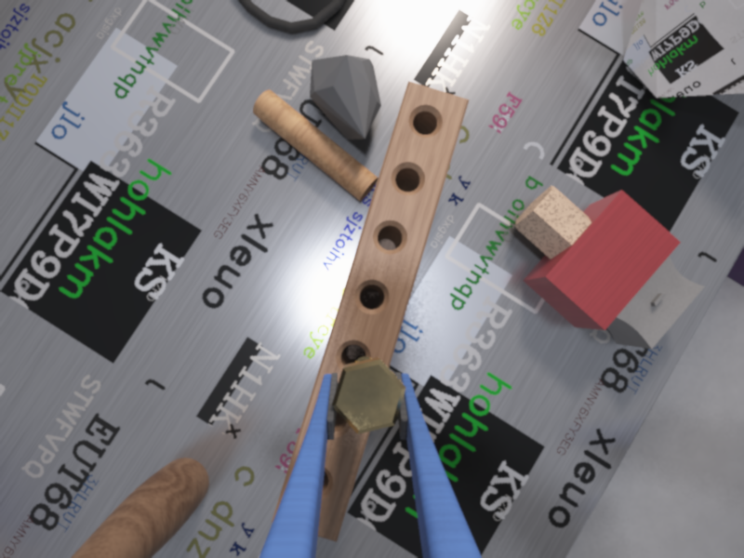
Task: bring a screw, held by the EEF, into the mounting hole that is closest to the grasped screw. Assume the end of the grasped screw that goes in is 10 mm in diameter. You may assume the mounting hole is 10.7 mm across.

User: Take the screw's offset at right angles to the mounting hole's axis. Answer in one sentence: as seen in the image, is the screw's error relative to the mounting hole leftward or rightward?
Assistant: Its error is rightward.
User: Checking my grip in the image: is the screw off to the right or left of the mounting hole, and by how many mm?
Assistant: Right, 5.0 mm
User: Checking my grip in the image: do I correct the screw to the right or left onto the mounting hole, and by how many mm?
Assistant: Left, 5.0 mm
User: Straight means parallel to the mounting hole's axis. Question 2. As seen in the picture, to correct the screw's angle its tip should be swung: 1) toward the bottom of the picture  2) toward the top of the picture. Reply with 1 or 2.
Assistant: 2
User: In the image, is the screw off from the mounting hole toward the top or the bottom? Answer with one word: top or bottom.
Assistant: bottom
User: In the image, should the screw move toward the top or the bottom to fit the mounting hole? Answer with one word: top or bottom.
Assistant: top
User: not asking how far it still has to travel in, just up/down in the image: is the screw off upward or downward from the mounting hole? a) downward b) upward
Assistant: a
